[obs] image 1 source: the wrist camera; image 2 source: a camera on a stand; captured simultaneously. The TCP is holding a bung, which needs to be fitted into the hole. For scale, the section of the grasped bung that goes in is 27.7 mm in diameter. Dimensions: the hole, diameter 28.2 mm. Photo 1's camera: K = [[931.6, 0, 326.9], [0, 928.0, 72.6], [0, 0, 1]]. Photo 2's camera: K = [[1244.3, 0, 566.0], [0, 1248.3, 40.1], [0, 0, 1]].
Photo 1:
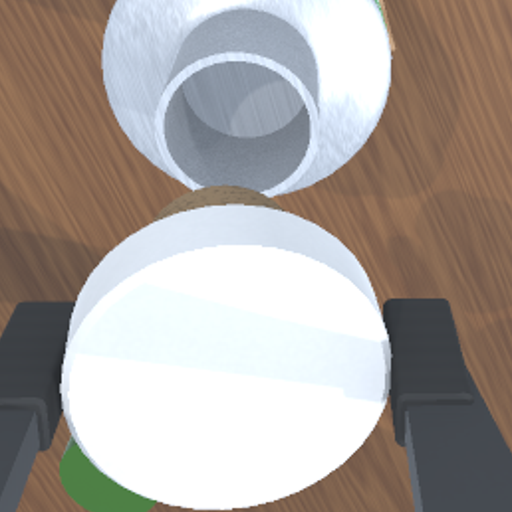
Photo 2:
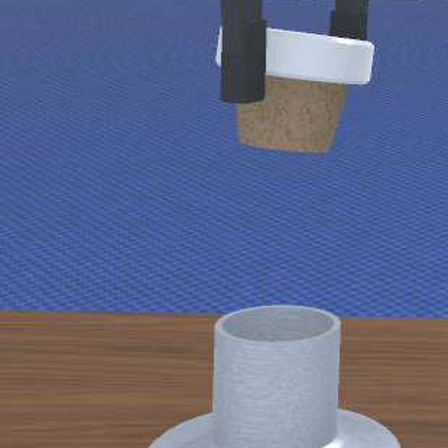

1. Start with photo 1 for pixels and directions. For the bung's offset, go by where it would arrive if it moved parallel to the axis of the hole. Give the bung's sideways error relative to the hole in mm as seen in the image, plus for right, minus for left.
+1 mm
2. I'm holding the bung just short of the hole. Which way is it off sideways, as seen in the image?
Right.
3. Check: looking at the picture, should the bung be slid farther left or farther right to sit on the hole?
Farther left
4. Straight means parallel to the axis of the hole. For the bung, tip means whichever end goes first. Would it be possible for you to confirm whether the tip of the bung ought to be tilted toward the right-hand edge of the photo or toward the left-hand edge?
It ought to be tilted toward the right-hand edge.
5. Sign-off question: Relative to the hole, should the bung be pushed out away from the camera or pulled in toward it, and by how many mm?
Out away from the camera, 1 mm
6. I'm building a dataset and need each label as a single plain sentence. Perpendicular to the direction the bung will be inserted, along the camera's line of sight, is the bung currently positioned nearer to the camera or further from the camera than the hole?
It is positioned nearer to the camera.
